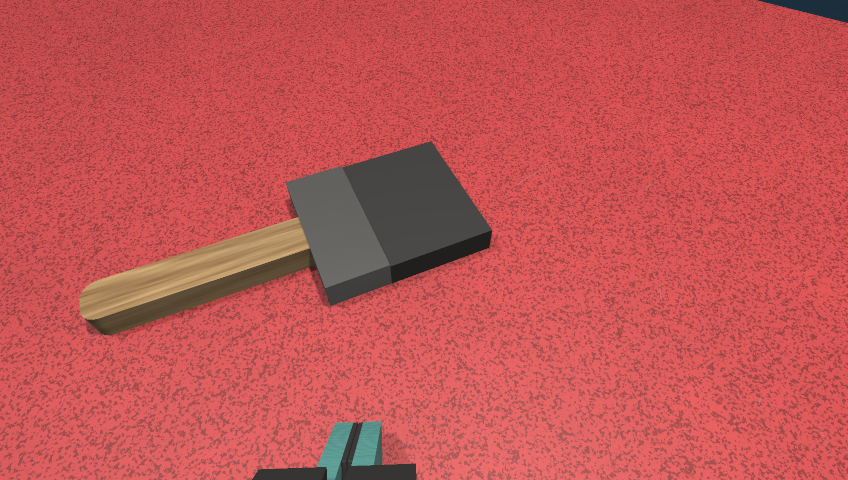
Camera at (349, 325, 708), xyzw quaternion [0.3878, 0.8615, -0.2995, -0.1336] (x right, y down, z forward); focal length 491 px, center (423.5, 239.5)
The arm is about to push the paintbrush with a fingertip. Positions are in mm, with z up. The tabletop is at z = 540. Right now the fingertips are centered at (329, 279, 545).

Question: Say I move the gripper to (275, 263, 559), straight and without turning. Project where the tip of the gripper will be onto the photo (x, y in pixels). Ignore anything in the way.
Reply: (432, 285)

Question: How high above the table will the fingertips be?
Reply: 19 mm

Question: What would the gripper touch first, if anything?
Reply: Nothing
